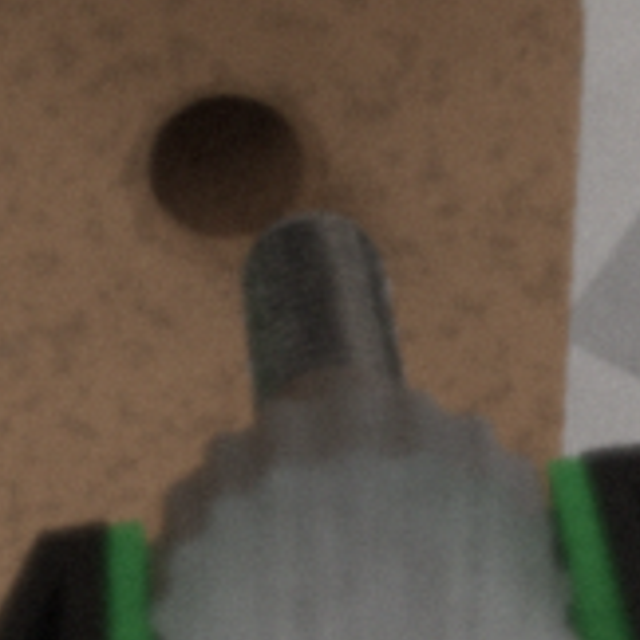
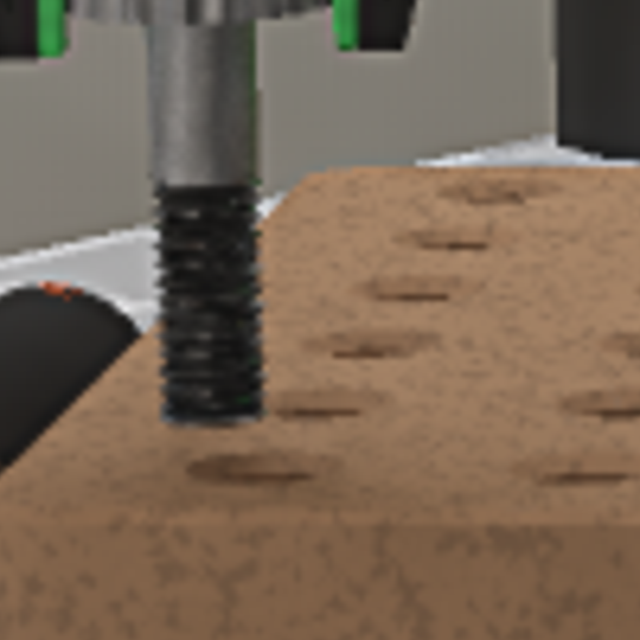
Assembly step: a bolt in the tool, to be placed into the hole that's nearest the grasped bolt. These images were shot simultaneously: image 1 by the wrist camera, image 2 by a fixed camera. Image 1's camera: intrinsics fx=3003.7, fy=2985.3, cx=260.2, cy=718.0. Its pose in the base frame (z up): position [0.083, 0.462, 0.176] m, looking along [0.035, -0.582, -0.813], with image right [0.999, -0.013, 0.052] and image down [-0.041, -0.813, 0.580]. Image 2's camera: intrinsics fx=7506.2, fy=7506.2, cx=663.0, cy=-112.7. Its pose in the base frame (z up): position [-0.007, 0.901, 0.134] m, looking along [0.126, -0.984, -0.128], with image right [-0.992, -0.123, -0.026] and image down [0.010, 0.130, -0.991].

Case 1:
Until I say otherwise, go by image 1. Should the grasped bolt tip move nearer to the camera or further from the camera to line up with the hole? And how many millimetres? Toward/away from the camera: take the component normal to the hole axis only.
nearer, 5 mm

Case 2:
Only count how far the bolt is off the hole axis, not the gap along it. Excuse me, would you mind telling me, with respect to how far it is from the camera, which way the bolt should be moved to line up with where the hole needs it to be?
Nearer the camera

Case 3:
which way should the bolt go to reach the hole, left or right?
left

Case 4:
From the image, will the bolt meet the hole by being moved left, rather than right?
Yes
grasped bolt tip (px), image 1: (312,273)
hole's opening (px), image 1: (227,177)
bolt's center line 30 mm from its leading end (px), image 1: (355,569)
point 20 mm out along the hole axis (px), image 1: (245,354)
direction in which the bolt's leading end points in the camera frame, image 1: [-0.05, -0.58, 0.81]
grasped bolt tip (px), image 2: (213,418)
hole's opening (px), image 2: (264,467)
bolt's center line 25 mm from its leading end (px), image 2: (201,70)
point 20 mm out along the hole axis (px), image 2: (255,186)
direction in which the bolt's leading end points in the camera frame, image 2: [0.03, 0.99, 0.13]
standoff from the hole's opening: 3 mm
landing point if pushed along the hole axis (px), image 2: (214,454)
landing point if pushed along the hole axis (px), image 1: (309,252)
